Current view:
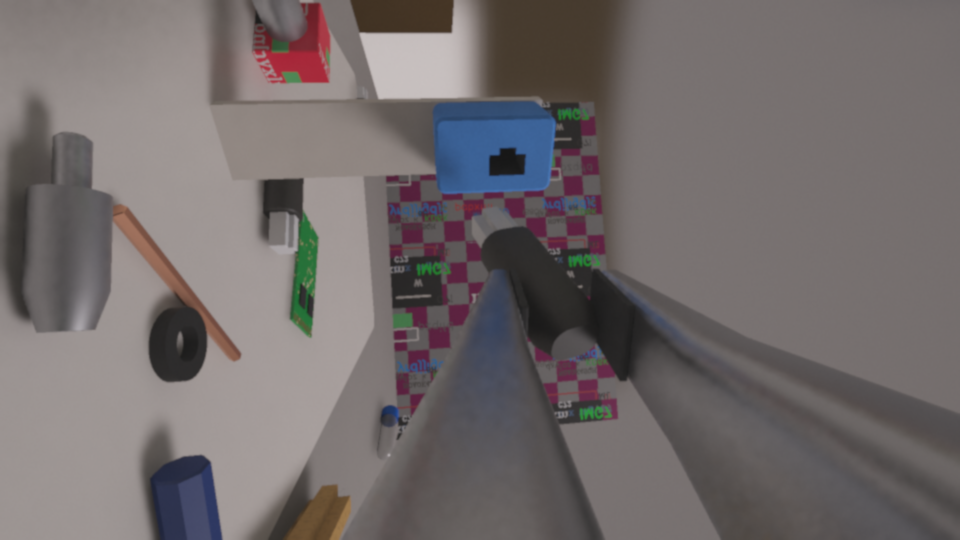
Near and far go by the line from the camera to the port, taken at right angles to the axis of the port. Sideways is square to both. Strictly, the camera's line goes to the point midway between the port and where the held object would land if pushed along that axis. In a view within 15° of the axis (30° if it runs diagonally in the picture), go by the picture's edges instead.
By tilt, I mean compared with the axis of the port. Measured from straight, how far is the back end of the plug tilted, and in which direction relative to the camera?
9.6°, away from the camera
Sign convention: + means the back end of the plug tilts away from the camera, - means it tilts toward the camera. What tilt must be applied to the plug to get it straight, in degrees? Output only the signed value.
-9.6
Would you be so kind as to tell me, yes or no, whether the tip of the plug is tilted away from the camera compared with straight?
No
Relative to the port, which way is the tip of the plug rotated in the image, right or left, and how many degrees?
Left, 10.7 degrees
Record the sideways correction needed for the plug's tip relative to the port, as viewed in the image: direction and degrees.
Right, 10.7°
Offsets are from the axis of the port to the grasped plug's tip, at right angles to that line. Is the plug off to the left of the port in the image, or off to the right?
It's off to the left.
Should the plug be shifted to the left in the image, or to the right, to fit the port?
It should be shifted to the right.
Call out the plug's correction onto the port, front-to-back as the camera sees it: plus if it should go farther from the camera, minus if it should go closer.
-11 mm
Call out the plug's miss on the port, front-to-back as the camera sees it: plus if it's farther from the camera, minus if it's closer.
+11 mm
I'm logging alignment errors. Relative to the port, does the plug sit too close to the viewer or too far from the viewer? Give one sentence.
It sits too far from the viewer.
